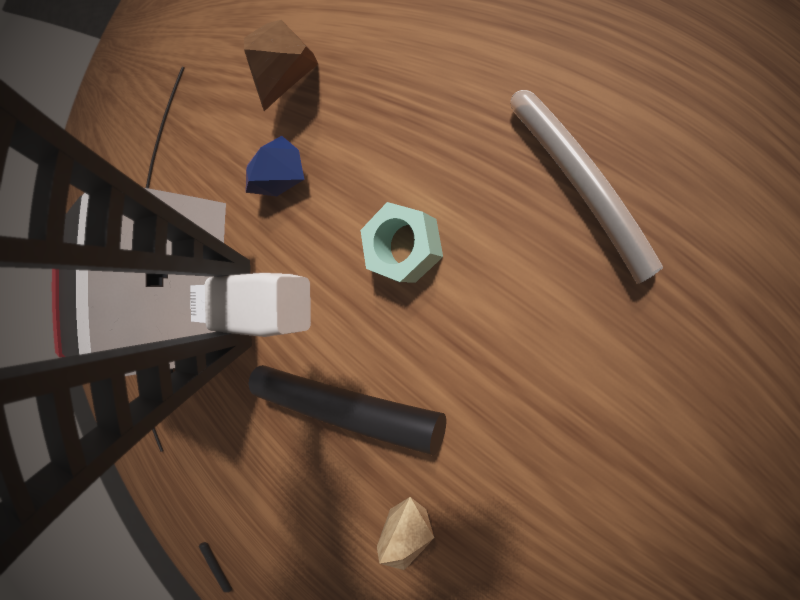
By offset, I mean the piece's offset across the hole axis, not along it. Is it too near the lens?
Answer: No
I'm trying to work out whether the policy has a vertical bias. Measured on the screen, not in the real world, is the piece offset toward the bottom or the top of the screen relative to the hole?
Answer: Bottom
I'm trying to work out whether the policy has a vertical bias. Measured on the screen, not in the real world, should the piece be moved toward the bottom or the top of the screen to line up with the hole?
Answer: Top
